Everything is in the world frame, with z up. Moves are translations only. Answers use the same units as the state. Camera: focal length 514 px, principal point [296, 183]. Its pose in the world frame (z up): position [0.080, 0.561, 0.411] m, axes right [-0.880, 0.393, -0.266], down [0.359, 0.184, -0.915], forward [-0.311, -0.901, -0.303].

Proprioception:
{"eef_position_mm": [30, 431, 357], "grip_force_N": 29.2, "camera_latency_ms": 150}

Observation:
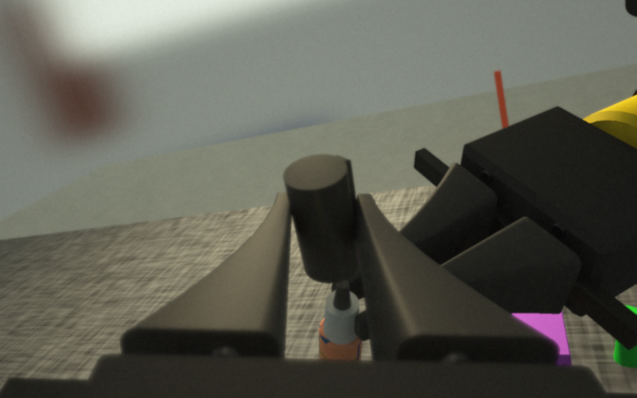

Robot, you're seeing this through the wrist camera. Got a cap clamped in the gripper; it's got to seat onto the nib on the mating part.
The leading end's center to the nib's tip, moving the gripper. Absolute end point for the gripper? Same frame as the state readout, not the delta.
[26, 426, 346]
